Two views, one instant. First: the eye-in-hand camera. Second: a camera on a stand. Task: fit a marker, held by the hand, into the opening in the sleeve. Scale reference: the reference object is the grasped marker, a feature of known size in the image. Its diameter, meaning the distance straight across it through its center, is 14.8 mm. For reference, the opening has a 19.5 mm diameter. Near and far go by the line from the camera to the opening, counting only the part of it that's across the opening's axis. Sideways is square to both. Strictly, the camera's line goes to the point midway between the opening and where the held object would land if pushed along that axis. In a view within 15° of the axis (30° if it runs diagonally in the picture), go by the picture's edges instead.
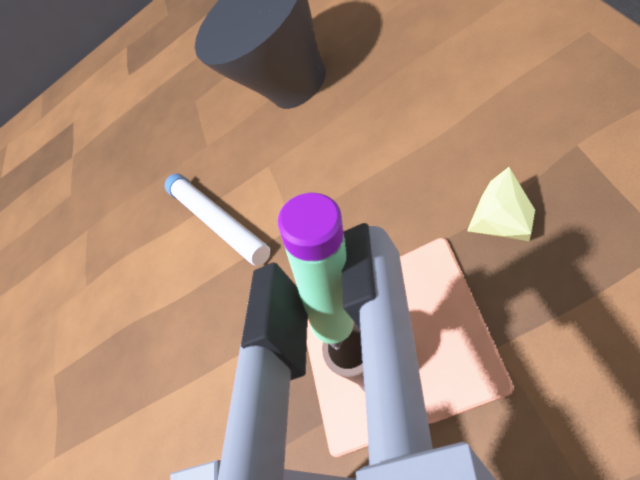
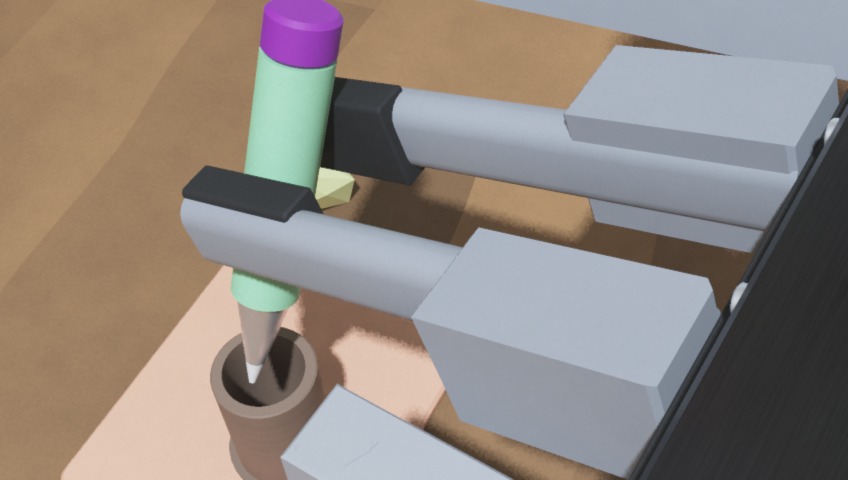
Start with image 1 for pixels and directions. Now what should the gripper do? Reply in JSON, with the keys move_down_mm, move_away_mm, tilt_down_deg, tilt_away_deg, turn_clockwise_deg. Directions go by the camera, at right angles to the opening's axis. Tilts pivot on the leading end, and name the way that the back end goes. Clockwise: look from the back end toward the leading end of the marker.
{"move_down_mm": -3.7, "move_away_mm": -2.7, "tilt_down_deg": 15, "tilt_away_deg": 18, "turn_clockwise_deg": 0}
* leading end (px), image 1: [337, 347]
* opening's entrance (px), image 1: [349, 343]
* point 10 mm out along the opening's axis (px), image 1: [338, 336]
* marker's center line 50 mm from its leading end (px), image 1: [325, 292]
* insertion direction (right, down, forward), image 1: [0.48, 0.44, 0.76]
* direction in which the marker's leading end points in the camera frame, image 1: [0.09, 0.52, 0.85]
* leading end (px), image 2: [252, 381]
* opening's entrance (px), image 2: [263, 369]
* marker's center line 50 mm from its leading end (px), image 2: [278, 196]
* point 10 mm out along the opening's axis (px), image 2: [255, 346]
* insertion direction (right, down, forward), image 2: [0.06, 0.62, 0.78]
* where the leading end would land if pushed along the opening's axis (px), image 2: [253, 385]
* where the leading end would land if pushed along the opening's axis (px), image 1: [339, 349]
